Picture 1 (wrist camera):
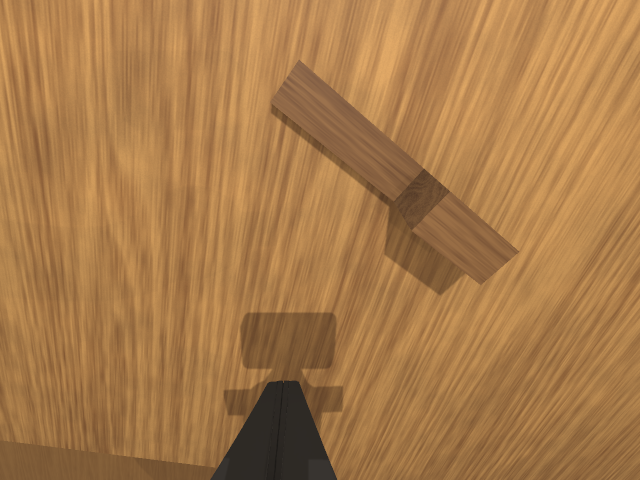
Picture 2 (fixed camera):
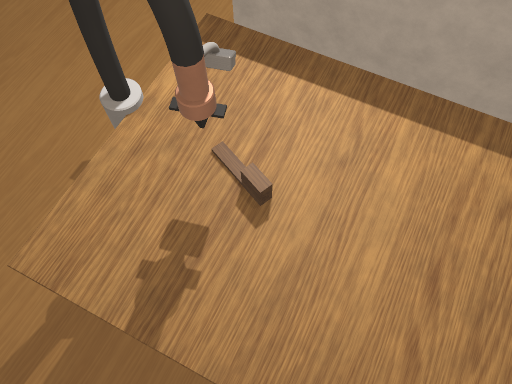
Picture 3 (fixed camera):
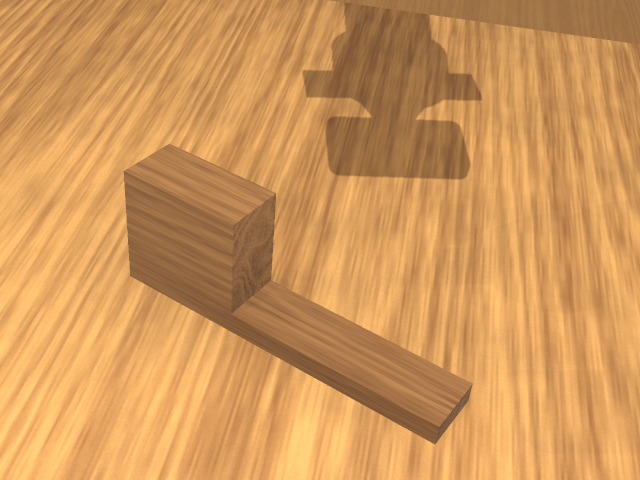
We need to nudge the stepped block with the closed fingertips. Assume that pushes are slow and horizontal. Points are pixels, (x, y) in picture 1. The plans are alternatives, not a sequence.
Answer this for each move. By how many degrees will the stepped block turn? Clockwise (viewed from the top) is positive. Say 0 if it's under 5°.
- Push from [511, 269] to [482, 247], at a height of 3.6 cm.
0
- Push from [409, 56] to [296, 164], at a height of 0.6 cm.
-29
